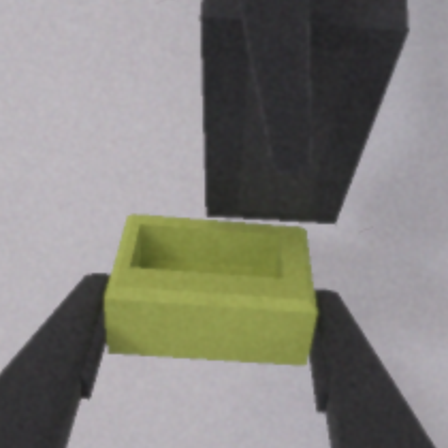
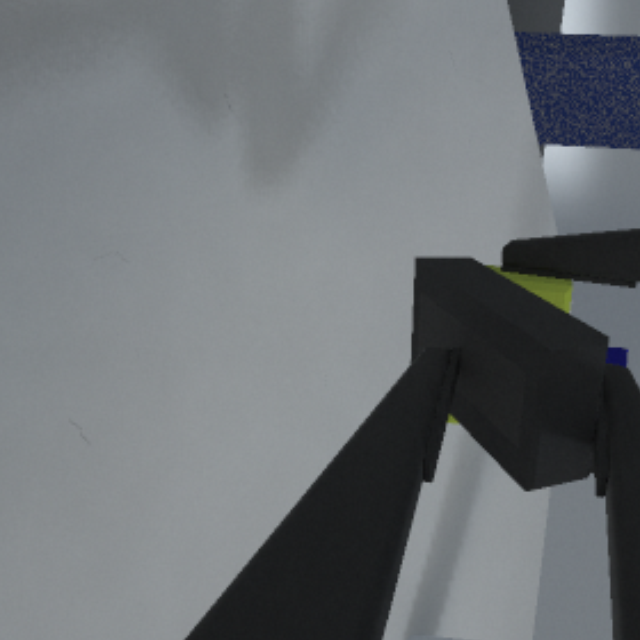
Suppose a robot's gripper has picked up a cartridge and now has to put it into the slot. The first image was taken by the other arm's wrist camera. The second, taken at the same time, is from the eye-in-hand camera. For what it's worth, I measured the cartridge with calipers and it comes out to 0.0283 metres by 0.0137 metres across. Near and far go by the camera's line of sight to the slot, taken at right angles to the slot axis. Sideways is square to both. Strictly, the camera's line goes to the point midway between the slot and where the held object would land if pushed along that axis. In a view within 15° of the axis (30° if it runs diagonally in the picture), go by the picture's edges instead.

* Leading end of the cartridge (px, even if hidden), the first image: (271, 195)
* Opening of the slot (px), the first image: (208, 250)
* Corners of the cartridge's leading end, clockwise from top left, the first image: (213, 169), (329, 176), (330, 222), (210, 215)
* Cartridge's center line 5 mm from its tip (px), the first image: (273, 183)
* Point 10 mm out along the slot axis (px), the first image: (211, 208)
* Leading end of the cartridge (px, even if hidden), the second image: (438, 313)
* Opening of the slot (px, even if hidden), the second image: (501, 363)
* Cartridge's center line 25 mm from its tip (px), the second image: (483, 349)
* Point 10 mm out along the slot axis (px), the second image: (498, 377)
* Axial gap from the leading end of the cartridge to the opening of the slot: 5.0 mm
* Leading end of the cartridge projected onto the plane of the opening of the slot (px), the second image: (441, 308)
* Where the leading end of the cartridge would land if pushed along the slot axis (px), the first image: (268, 214)
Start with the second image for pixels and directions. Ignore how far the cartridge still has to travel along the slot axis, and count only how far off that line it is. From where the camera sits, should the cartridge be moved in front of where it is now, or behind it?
behind
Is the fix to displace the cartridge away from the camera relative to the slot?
Yes
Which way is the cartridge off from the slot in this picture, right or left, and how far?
Left, 18.7 mm
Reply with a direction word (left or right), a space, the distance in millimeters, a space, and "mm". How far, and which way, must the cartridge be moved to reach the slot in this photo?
right 18.7 mm
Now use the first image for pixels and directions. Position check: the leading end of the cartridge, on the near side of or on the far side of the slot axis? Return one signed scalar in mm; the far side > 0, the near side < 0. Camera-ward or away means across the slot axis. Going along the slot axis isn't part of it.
16.4
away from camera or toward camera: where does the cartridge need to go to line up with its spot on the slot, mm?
toward camera, 16.4 mm
